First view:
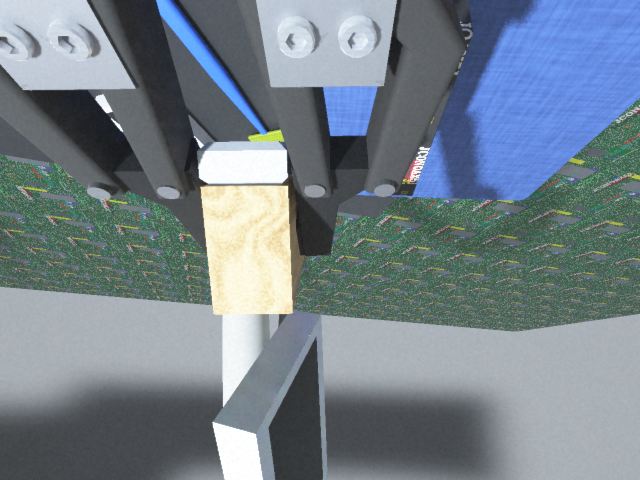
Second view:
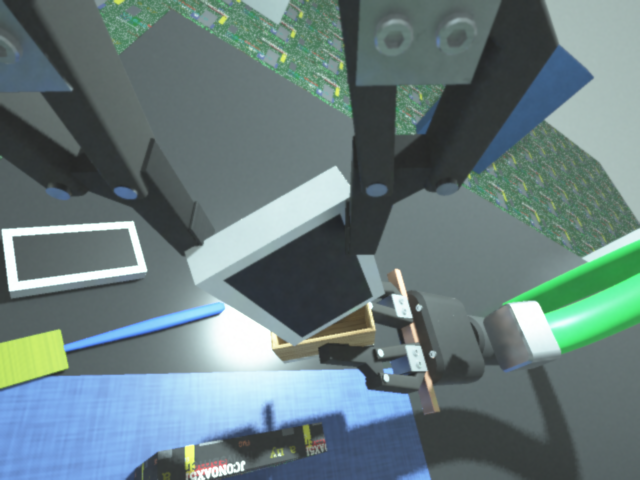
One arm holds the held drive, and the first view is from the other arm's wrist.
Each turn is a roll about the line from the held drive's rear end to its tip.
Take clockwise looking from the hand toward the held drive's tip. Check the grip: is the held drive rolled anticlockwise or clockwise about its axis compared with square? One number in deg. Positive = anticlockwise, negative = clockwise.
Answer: 27
